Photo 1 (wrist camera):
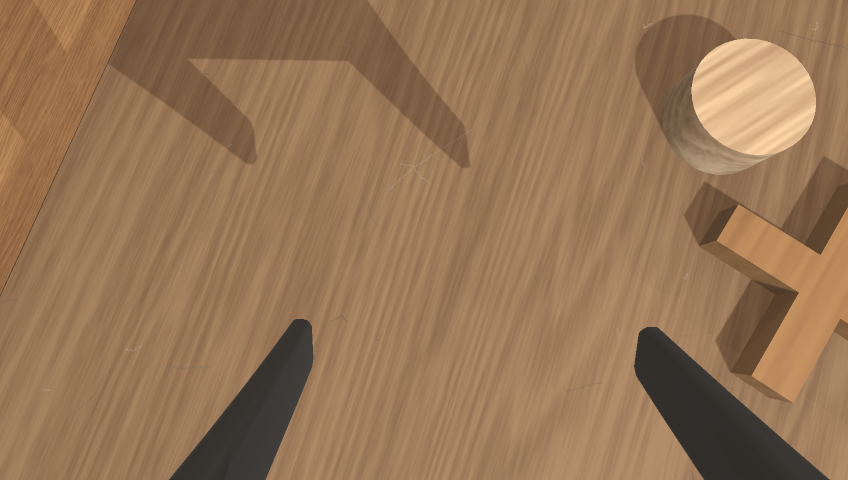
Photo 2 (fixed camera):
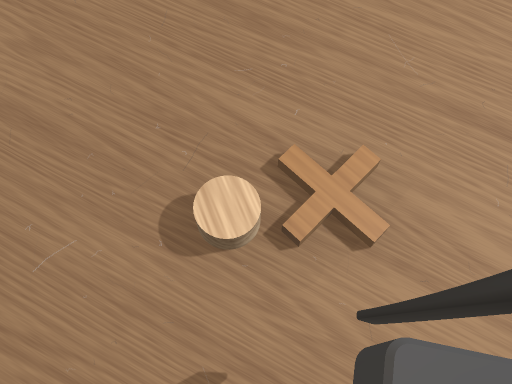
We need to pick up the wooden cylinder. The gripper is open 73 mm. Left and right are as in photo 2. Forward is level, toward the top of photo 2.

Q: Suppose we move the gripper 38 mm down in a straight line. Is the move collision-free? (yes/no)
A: yes
